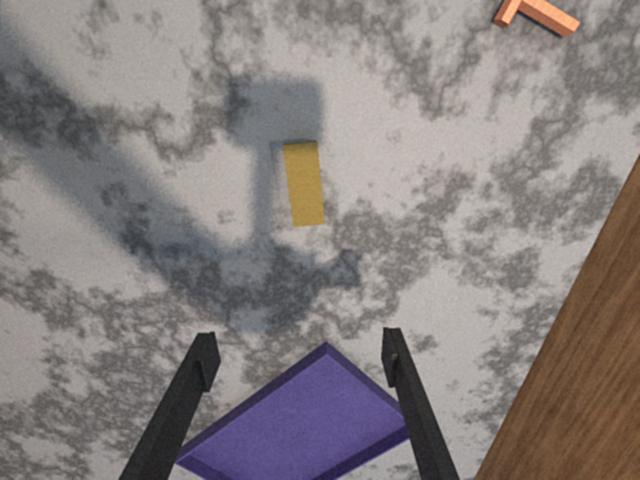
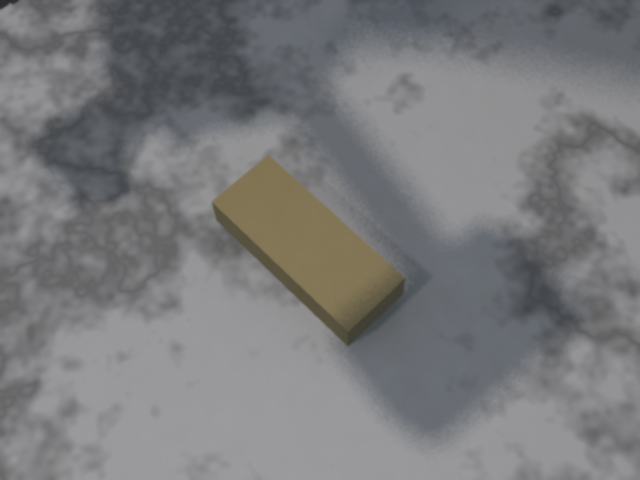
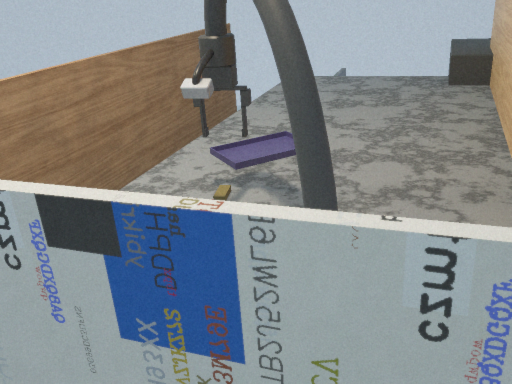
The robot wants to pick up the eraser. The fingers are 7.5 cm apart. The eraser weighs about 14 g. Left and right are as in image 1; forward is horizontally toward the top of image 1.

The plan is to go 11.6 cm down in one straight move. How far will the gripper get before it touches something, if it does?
About 11.1 cm
